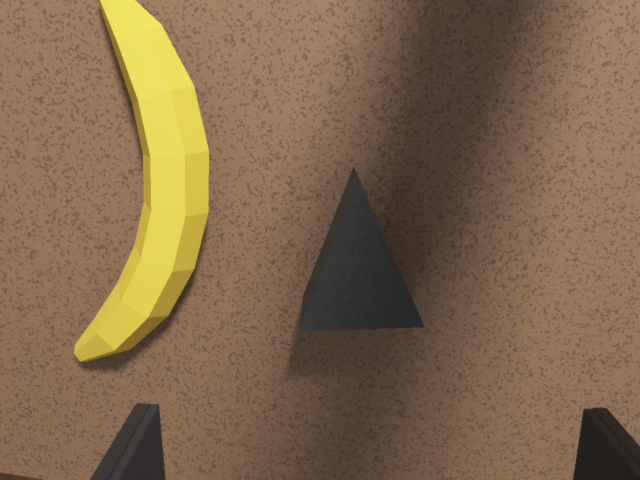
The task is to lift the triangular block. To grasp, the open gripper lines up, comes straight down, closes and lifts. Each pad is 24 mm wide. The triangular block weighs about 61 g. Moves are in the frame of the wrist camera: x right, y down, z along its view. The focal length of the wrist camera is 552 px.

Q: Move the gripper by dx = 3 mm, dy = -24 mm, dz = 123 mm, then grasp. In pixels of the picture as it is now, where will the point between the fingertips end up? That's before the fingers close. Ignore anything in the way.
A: (350, 293)

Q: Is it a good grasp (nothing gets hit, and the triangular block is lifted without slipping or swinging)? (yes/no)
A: yes

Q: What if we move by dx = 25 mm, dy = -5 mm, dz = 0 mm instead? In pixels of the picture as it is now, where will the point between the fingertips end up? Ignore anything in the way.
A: (473, 430)

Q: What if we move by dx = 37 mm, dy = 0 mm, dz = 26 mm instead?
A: (494, 415)
